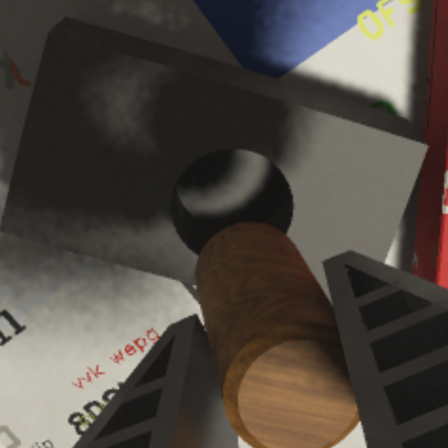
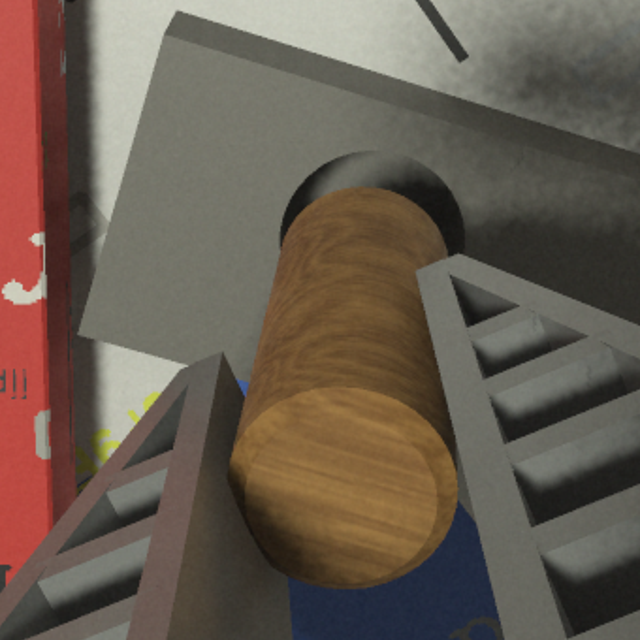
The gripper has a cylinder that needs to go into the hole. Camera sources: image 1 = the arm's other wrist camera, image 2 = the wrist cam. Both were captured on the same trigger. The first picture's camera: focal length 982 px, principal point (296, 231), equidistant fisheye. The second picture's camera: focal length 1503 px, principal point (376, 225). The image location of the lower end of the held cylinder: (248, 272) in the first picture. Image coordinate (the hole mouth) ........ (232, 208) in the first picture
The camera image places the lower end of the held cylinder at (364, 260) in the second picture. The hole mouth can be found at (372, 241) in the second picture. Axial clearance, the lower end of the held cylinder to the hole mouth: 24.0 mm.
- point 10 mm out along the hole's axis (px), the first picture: (233, 224)
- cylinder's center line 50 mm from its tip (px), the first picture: (292, 379)
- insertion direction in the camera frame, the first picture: [-0.09, -0.34, 0.94]
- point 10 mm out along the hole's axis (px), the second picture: (376, 262)
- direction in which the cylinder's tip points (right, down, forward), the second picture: [0.03, -0.35, 0.94]
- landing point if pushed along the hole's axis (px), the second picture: (356, 209)
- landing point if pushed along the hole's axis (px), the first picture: (243, 228)

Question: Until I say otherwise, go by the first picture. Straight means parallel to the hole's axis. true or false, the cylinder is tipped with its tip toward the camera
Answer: false

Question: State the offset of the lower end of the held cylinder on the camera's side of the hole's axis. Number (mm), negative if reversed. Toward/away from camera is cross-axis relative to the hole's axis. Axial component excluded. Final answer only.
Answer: -4.7

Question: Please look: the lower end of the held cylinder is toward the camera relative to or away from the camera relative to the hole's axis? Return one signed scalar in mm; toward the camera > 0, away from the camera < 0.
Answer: -4.7

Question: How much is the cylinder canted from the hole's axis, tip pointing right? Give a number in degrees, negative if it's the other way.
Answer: -5

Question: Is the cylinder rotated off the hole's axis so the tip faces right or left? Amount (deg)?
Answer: left, 5 degrees

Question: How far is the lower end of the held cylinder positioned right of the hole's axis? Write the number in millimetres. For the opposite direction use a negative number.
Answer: 1.9
